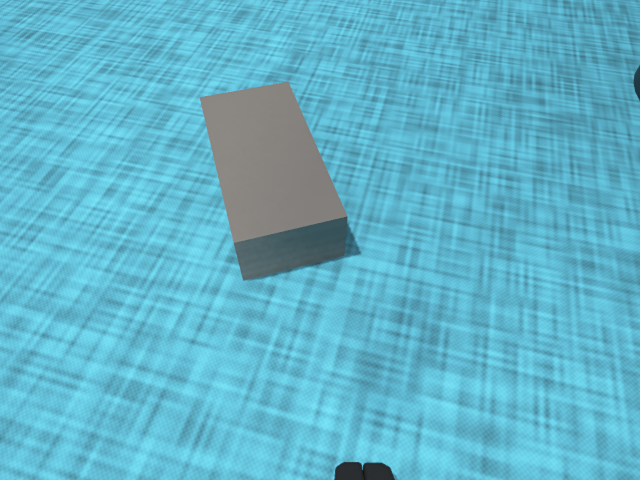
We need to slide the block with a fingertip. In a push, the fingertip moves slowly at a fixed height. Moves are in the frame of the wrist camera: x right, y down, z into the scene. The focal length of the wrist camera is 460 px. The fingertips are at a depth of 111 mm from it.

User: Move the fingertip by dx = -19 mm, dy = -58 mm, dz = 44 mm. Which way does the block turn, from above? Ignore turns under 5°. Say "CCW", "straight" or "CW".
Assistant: straight

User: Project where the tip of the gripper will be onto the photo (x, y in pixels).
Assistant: (294, 232)
